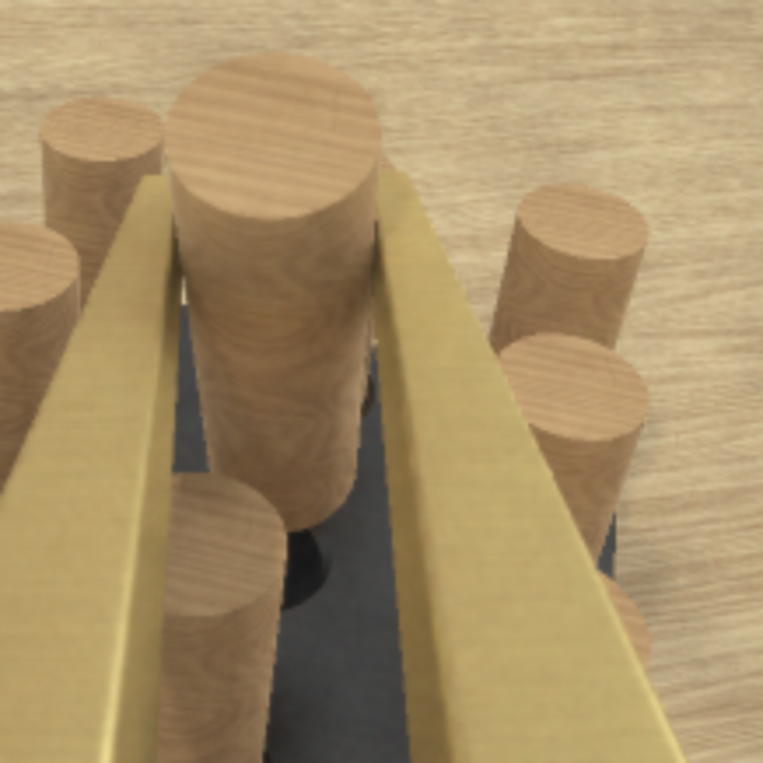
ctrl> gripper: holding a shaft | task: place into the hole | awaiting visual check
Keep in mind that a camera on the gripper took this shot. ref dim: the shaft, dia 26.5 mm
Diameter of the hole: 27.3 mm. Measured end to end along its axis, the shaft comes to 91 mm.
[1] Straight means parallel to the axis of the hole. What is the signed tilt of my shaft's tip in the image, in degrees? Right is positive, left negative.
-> 4°
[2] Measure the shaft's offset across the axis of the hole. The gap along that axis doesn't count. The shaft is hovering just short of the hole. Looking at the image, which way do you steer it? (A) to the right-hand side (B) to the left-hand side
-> B
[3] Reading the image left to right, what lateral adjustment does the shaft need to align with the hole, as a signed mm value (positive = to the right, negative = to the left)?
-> -3.3 mm
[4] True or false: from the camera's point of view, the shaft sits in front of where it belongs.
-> True
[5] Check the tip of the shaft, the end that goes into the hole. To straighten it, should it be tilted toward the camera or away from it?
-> Toward the camera
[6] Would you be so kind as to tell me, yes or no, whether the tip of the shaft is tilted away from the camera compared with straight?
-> Yes
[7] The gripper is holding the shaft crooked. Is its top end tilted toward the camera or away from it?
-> toward
